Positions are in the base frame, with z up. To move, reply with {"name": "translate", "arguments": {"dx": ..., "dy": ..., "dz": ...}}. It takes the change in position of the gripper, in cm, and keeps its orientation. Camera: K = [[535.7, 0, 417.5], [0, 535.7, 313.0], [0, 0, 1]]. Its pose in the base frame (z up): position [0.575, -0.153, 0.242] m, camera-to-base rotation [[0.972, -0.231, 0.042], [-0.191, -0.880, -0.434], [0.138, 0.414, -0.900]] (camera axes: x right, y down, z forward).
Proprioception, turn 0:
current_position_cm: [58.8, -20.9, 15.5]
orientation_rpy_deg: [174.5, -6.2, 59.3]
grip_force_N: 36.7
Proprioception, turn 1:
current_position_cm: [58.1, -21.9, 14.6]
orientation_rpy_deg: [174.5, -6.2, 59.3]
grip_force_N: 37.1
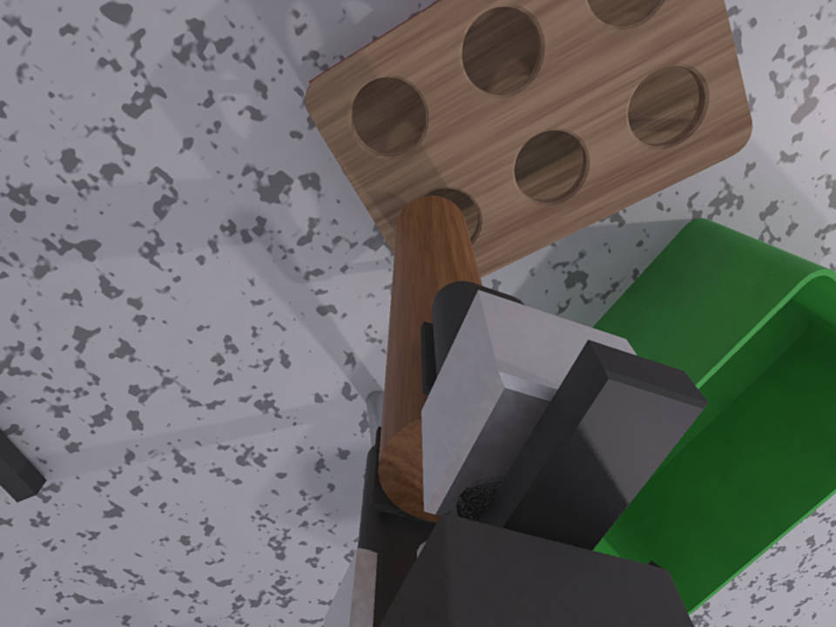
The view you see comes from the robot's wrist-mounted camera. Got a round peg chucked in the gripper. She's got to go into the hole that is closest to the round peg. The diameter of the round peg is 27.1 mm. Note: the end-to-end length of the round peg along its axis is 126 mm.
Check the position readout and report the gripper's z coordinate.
14.6 cm
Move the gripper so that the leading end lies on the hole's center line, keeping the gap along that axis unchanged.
{"name": "translate", "arguments": {"dx": 0.6, "dy": -0.1, "dz": 0.1}}
